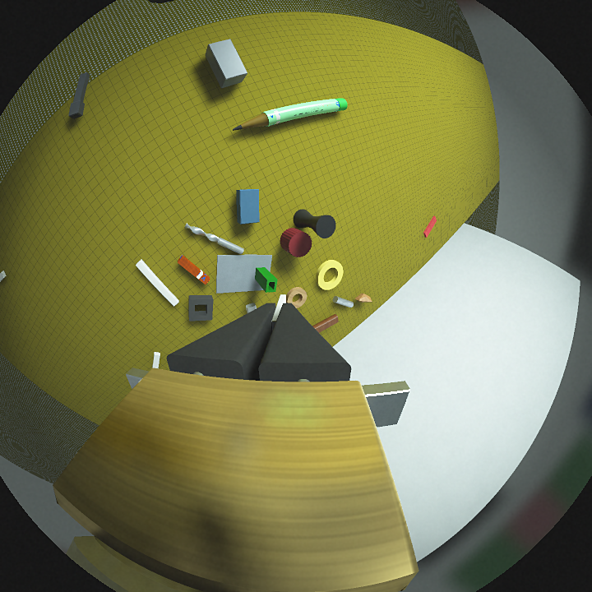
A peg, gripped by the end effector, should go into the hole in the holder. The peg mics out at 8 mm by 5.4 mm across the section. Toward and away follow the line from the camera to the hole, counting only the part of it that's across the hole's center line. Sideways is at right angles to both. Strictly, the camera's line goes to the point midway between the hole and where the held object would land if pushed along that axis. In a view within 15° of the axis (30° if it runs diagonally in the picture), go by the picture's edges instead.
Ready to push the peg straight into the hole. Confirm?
No. Swing the peg's rear end 14.6° to the right and 29.1° away from the viewer, pivoting on its tip. Twist it 7.6° clockwise, as seen from its rear end. Then push it straight in.
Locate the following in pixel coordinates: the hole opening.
[271, 286]
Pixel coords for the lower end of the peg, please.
[283, 298]
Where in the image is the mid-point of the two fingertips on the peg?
[279, 311]
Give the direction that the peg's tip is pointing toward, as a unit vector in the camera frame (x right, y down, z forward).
[0.02, -0.27, 0.96]
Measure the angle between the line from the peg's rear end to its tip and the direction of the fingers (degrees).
0.0
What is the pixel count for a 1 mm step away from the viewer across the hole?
0.8
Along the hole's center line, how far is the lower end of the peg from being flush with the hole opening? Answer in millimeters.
27.5 mm
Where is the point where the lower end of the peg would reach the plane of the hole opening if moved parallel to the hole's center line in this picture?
[271, 286]
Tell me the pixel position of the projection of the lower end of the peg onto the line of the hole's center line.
[282, 298]
